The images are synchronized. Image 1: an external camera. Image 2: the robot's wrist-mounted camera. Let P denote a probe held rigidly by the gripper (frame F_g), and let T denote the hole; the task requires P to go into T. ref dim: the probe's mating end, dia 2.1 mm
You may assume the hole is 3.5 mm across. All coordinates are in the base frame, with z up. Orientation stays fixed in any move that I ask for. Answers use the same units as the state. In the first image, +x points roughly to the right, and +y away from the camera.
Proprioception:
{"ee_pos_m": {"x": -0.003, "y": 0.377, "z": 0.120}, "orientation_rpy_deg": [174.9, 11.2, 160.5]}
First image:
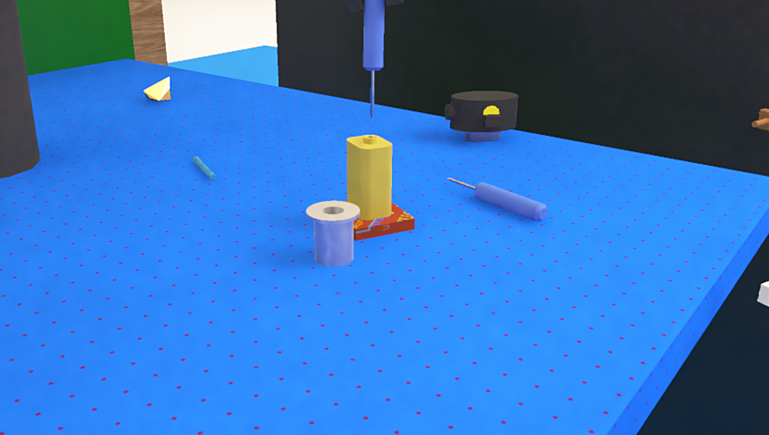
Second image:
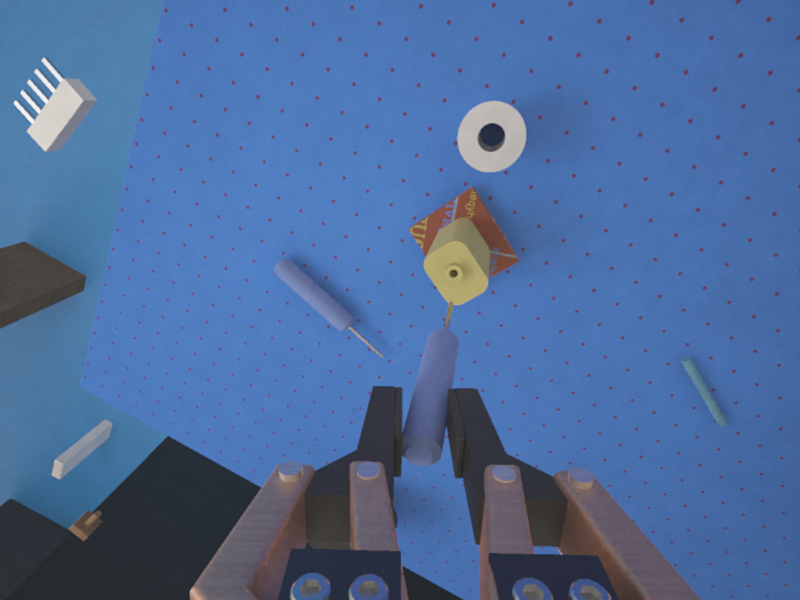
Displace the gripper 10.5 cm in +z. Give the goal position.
{"x": -0.003, "y": 0.377, "z": 0.225}
